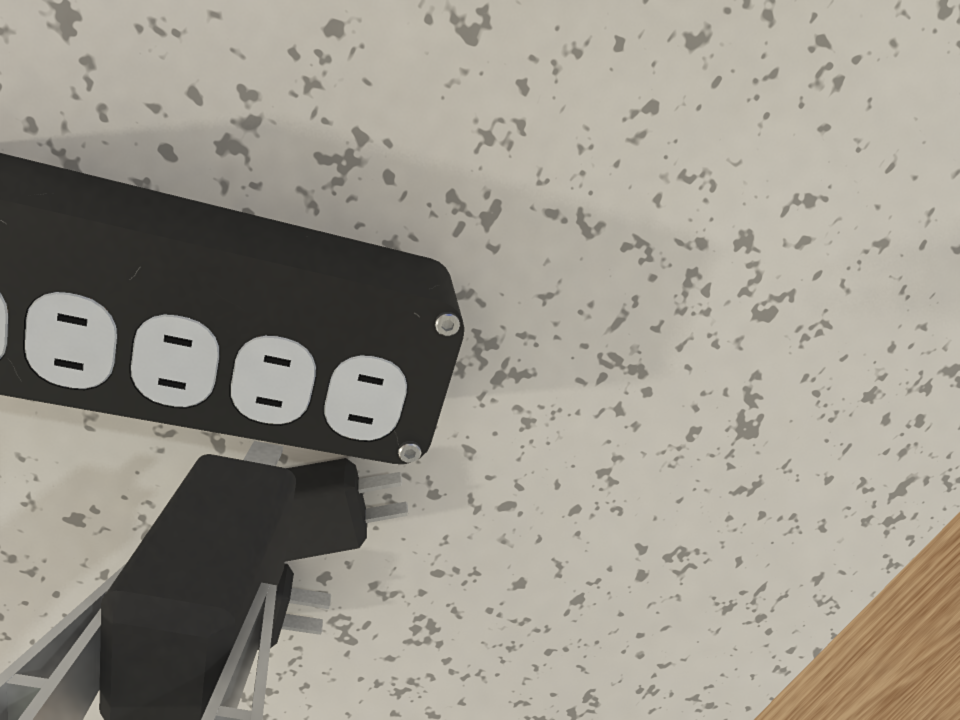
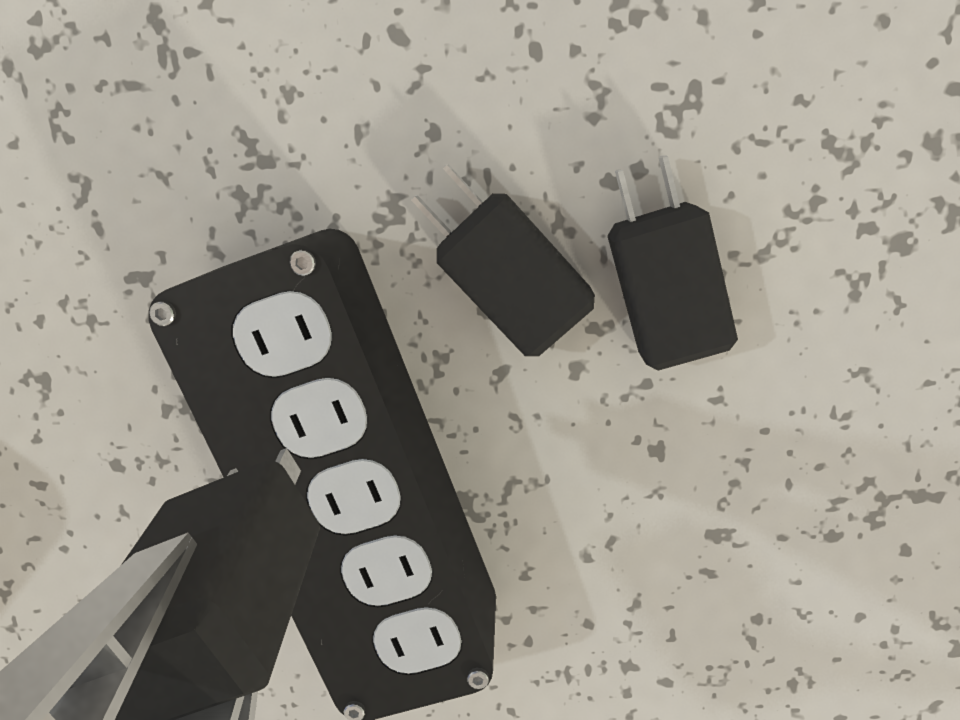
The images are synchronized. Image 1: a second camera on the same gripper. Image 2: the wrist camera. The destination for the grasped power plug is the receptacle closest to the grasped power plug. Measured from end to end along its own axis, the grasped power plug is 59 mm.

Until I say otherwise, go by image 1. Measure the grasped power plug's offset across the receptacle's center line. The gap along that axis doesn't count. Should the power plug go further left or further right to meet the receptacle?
left

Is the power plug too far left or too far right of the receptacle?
right

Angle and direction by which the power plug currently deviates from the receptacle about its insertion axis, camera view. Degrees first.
4° counterclockwise

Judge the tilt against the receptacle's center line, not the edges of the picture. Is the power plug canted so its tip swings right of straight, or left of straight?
Right
